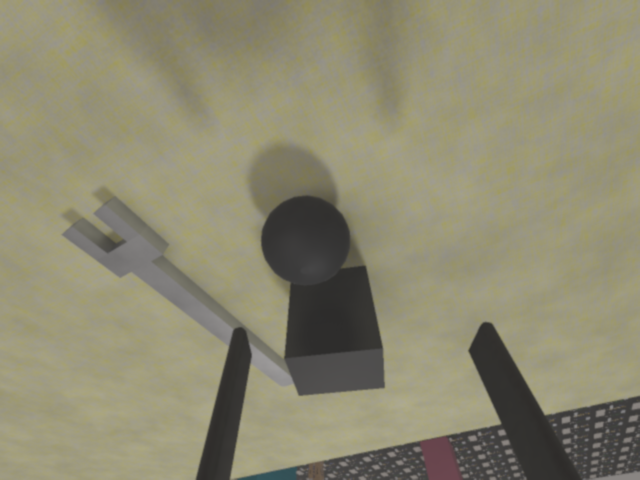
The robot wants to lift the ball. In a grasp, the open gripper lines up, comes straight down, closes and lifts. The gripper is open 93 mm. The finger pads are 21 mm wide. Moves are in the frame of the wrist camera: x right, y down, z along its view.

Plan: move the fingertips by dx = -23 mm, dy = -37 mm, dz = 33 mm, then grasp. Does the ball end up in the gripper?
No
